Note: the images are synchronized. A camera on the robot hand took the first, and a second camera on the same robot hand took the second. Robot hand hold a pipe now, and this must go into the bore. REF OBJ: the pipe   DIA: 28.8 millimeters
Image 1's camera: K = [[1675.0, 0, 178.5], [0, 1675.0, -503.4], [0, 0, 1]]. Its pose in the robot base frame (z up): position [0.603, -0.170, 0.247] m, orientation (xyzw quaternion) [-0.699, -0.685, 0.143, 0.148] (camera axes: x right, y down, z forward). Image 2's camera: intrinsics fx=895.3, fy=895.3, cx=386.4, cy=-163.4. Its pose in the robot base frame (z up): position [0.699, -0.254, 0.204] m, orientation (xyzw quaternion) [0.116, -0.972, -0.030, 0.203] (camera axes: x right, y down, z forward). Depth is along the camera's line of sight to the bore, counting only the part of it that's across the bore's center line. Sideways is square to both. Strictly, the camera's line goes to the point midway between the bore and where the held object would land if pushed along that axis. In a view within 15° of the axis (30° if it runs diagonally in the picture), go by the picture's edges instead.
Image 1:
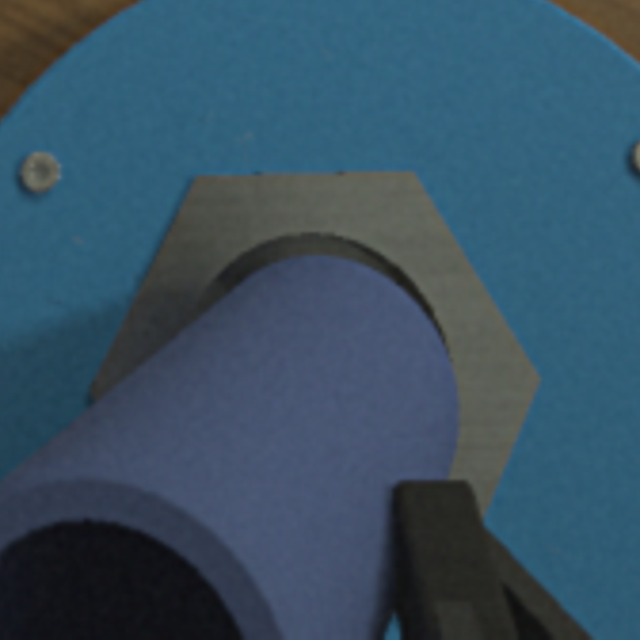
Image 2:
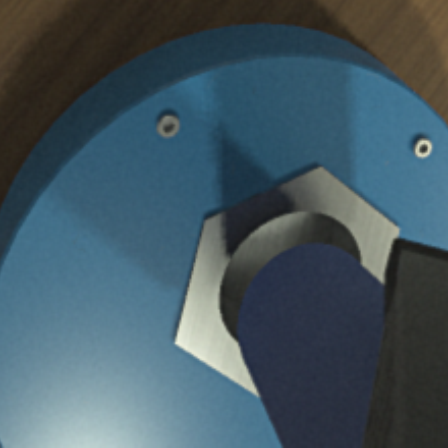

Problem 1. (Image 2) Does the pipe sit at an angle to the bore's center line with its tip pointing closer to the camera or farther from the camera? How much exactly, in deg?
17.8 deg farther
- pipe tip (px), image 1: (324, 400)
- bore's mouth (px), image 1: (315, 384)
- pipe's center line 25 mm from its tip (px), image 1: (274, 469)
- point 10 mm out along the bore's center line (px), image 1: (322, 392)
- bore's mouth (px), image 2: (292, 283)
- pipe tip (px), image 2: (309, 320)
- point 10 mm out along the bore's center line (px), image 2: (306, 311)
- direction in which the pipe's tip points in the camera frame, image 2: [-0.31, 0.20, 0.93]
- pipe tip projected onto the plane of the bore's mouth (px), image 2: (290, 283)
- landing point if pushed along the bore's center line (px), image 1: (315, 390)
